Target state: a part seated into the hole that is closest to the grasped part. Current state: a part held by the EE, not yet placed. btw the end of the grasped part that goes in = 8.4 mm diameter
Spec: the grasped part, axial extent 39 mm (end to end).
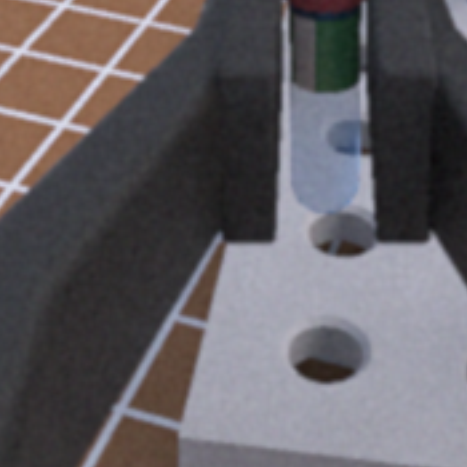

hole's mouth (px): [326, 348]
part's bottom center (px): [325, 206]
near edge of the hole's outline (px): [324, 378]
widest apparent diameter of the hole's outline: 76 px
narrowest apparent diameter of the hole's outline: 57 px
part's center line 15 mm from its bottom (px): [325, 102]
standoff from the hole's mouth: 27.8 mm
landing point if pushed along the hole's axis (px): [315, 372]
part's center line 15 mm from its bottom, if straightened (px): [330, 106]

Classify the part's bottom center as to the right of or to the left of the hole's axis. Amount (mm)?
1.3 mm left

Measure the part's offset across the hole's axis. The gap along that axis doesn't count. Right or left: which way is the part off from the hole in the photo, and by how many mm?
Left, 1.3 mm

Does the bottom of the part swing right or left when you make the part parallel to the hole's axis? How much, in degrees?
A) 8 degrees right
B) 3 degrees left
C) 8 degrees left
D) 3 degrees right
B

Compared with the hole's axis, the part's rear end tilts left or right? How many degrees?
3 degrees left

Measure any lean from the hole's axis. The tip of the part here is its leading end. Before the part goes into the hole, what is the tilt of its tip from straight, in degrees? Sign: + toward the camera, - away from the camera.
+3°

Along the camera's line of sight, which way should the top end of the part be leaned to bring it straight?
Toward the camera

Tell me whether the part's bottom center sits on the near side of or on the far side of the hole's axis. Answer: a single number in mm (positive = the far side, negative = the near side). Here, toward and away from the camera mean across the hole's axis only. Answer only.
-4.3

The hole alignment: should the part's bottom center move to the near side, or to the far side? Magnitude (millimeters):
4.3 mm to the far side
